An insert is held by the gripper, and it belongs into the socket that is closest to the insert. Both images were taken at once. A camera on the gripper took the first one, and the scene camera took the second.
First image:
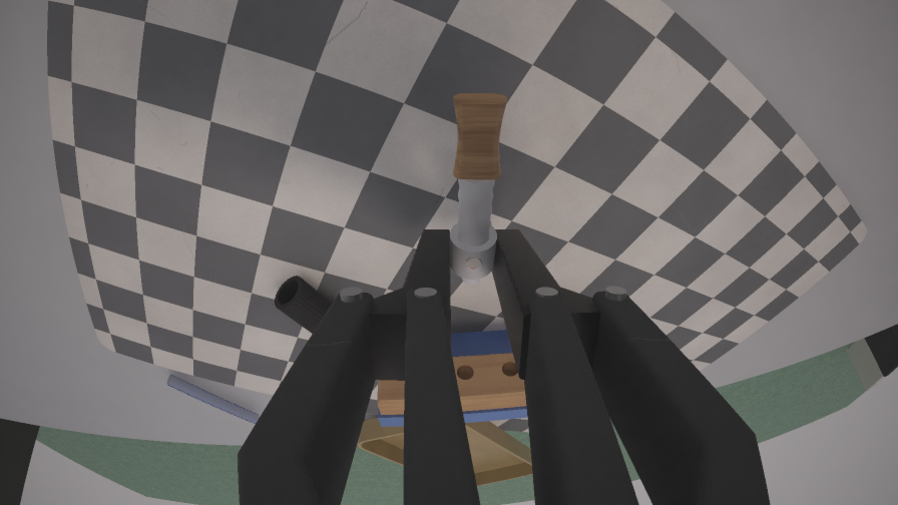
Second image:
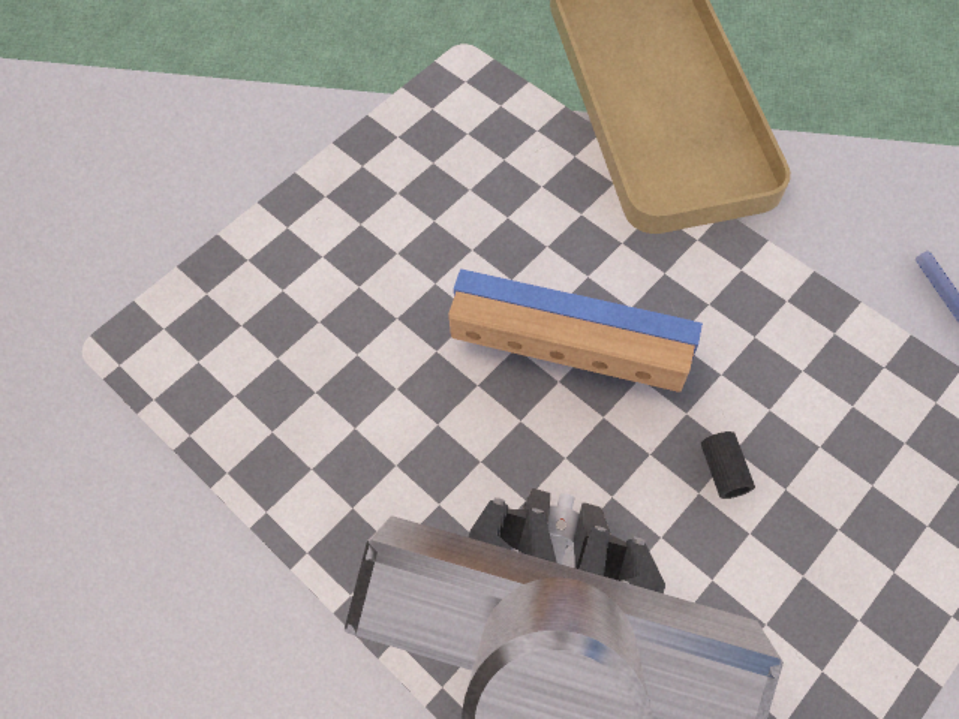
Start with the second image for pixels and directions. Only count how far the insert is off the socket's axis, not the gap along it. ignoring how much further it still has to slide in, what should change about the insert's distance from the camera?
make it closer
